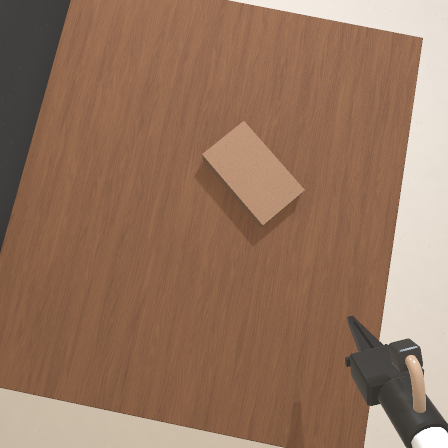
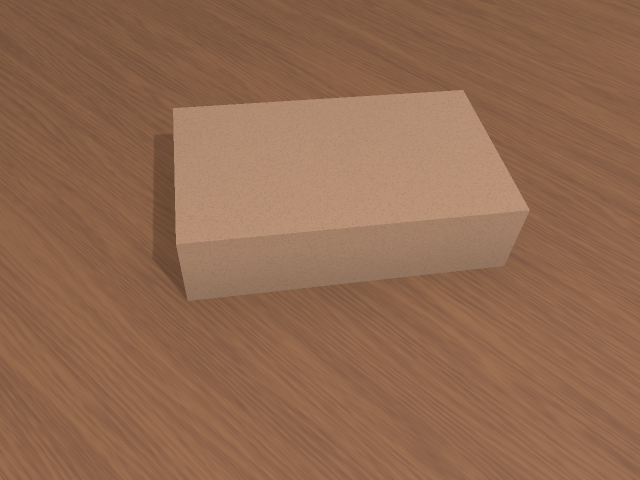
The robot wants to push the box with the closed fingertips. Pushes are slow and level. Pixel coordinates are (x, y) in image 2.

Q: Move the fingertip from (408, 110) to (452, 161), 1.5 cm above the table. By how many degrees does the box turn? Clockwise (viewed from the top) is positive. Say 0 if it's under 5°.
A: 15
